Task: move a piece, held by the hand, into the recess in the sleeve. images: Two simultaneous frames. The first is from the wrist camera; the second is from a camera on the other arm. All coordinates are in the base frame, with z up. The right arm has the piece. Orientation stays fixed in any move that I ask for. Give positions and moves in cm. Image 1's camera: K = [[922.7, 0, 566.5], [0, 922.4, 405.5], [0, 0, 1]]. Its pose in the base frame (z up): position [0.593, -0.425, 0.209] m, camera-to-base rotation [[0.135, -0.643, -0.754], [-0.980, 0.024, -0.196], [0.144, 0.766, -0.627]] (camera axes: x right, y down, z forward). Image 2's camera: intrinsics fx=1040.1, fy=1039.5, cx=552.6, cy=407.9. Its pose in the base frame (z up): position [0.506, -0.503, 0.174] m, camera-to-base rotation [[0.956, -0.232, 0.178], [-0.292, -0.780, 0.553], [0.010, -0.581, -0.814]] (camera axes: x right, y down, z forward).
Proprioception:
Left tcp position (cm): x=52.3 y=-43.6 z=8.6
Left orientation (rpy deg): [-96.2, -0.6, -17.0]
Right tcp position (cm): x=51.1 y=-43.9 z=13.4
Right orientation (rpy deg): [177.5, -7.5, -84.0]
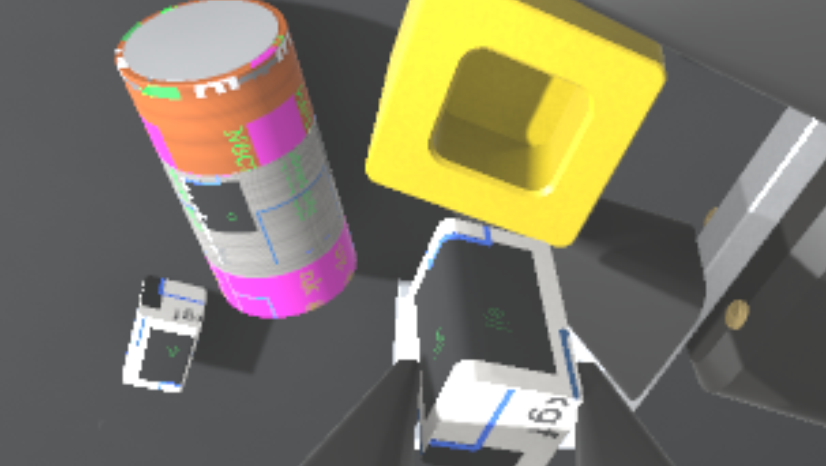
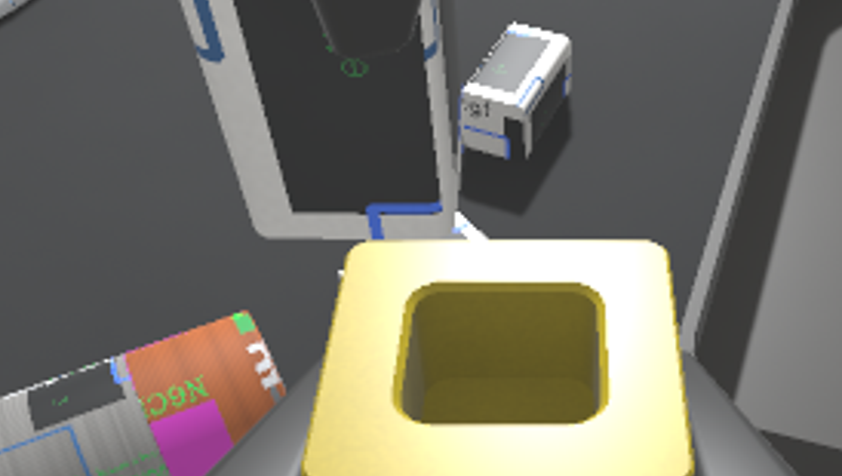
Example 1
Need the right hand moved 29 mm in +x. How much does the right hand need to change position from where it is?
x=2.9 y=0.0 z=0.0

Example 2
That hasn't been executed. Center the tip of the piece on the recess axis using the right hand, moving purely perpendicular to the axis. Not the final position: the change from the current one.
x=1.0 y=-0.3 z=0.0
